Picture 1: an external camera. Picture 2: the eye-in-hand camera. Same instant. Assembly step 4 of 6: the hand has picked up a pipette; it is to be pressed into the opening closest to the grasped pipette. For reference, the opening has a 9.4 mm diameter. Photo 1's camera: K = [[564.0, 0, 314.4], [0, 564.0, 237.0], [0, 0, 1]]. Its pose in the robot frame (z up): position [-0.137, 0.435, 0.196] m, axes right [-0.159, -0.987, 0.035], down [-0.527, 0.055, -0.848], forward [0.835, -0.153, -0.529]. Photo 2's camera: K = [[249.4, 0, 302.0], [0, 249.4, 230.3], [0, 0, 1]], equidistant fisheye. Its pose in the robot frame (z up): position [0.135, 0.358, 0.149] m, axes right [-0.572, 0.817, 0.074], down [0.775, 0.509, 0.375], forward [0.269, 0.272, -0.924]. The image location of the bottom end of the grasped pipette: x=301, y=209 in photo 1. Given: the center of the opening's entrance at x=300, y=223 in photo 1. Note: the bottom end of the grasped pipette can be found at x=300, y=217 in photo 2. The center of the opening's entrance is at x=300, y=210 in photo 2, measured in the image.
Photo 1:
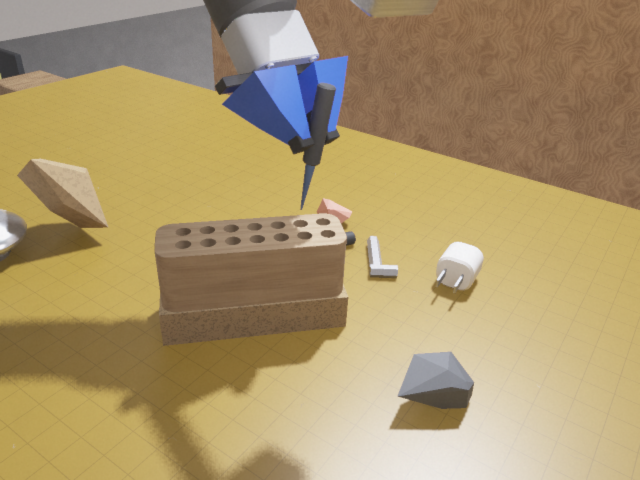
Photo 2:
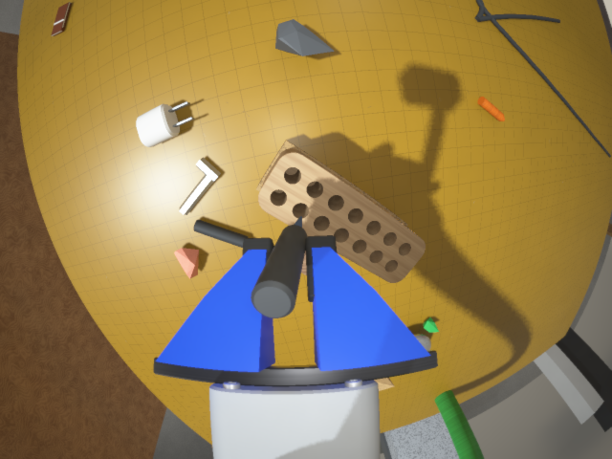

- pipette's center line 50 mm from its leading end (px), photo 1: x=317, y=133
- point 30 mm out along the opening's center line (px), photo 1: x=301, y=180
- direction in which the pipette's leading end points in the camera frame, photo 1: [-0.20, 0.86, 0.47]
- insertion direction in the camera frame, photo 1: [-0.03, 0.85, 0.53]
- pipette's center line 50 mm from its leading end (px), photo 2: x=288, y=255
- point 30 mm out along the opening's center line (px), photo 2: x=305, y=231
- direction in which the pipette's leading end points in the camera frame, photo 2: [0.08, -0.31, 0.95]
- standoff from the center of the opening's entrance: 9.7 mm
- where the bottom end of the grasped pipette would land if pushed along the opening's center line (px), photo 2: x=299, y=211
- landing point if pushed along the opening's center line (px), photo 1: x=300, y=223

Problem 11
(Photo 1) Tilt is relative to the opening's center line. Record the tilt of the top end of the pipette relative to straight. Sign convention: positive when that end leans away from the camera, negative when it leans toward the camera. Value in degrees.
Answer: 3°

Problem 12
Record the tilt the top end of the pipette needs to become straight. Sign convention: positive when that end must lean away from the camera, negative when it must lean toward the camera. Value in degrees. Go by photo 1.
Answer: -3°

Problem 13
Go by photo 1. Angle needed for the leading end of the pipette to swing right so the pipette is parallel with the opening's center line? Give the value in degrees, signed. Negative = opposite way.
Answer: 9

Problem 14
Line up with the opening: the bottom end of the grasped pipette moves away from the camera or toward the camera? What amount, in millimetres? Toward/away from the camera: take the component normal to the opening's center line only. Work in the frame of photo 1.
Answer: toward, 0.6 mm

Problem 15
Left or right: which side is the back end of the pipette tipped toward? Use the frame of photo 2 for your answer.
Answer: Left

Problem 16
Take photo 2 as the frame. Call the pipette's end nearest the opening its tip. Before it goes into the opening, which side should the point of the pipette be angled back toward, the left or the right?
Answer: It should be angled back toward the left.

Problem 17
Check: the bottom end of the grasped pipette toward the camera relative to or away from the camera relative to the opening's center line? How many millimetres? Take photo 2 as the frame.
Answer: away, 0.3 mm
